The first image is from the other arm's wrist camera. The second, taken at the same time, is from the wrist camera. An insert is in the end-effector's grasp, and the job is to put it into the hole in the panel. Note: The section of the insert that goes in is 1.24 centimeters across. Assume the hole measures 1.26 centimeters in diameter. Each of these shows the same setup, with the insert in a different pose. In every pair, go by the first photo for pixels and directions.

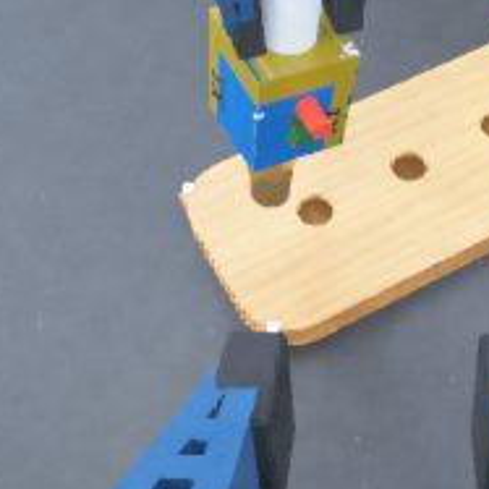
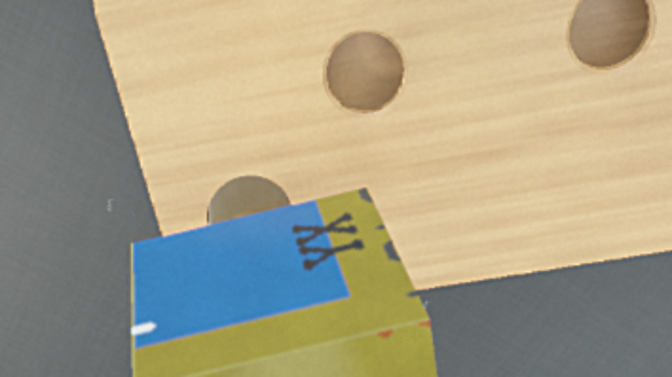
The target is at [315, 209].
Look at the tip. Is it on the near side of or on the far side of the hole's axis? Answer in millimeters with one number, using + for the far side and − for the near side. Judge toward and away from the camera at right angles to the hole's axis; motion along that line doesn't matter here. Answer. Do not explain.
-14.1
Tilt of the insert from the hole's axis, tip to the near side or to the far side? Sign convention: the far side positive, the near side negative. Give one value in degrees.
-2

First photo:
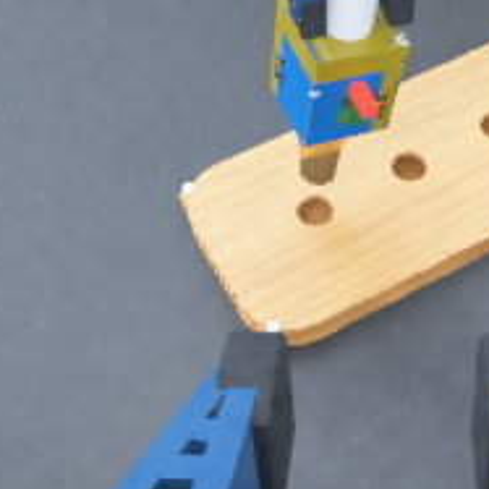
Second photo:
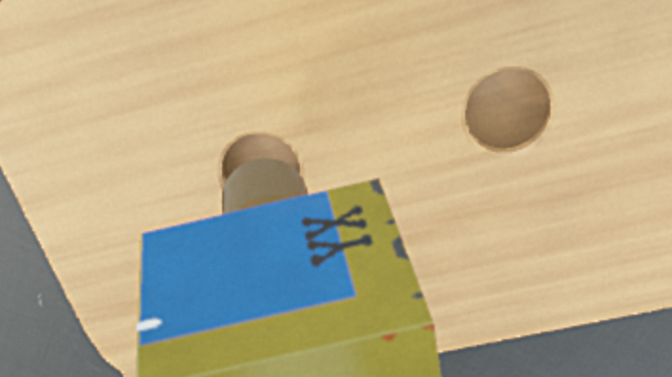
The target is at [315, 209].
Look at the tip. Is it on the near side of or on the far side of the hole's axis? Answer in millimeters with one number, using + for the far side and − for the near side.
4.0
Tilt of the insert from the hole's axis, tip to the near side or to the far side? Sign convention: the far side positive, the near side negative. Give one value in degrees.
-3

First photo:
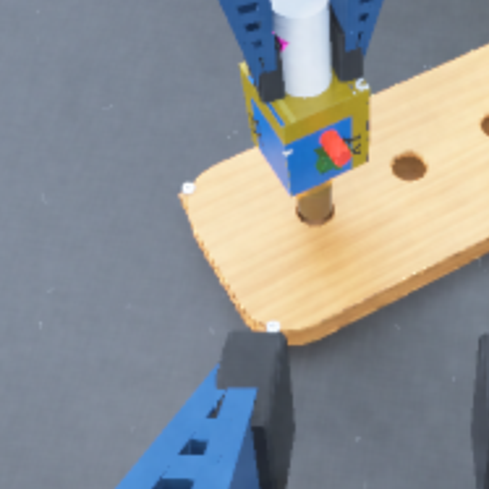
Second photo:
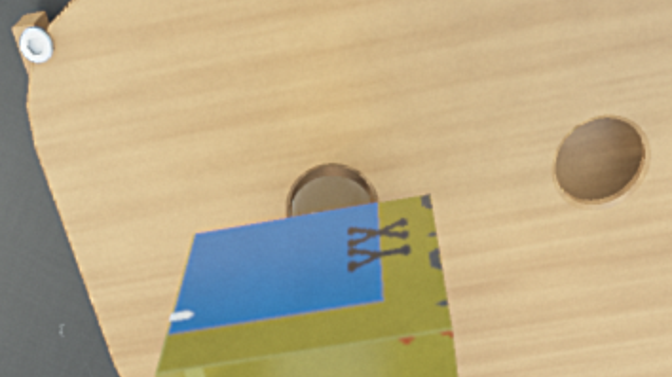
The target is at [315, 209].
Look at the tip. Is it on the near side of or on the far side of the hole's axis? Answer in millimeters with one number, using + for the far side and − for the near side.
0.0
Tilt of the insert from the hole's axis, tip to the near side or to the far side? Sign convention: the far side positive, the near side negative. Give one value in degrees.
0

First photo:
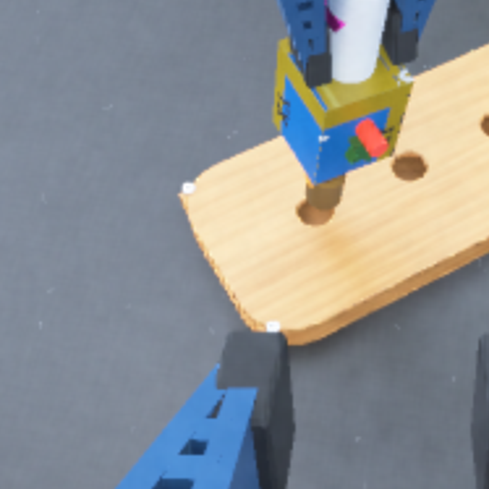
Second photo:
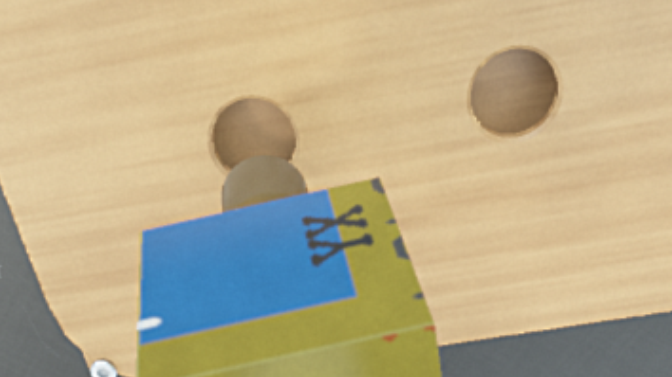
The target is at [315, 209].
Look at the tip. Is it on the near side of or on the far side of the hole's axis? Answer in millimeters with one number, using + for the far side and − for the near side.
-2.8
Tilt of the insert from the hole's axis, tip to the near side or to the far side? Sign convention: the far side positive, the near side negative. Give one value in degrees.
1

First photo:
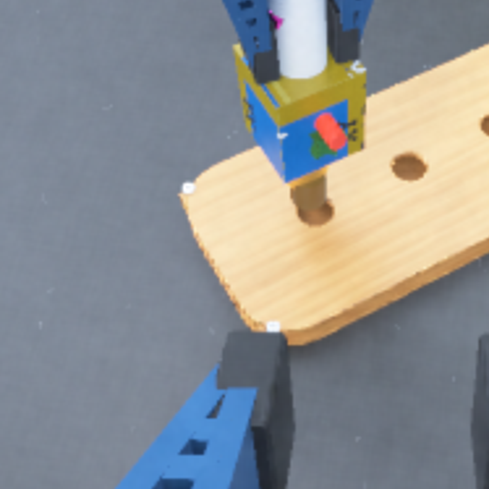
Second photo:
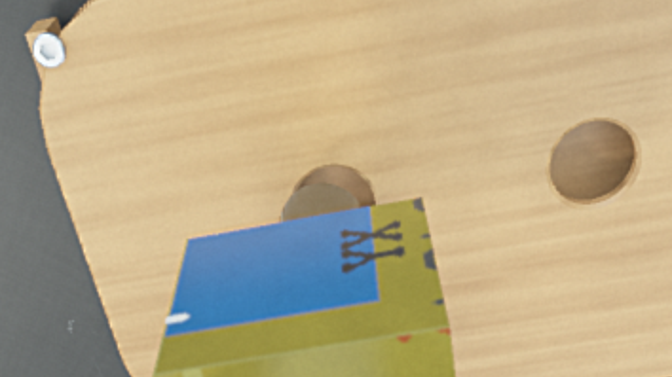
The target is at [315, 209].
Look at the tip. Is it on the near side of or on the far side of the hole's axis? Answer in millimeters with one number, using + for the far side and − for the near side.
0.4
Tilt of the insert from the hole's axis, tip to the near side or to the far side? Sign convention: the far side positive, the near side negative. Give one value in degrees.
-1

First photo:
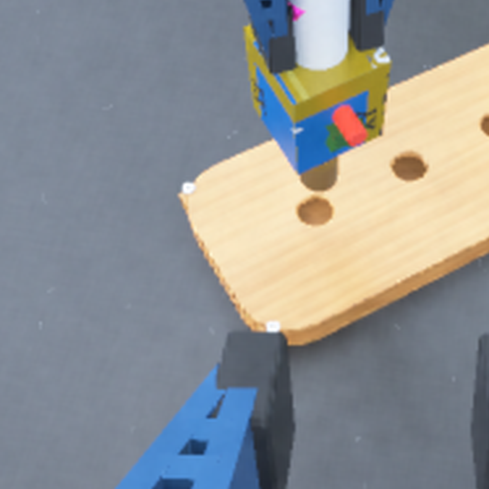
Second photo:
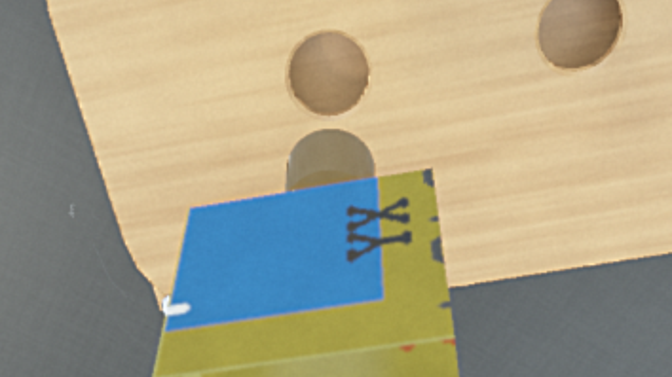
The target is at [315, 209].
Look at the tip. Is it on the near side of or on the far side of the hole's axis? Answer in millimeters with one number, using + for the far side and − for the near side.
-4.9
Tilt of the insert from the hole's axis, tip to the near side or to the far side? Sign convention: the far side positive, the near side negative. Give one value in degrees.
6
